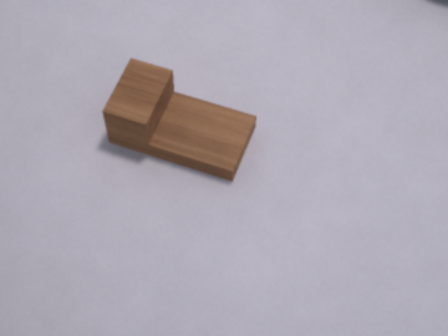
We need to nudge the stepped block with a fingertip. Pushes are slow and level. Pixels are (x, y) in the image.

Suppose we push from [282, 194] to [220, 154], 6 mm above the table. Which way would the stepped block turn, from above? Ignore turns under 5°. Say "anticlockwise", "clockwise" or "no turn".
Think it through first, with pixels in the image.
In the image, it goes mostly left.
The center of mass is at [166, 118]. Projected to the push's height, it's at [166, 124].
The push's line passes through the center of mass.
Pushing left, through the center of mass, slides it with almost no turn.
Answer: no turn
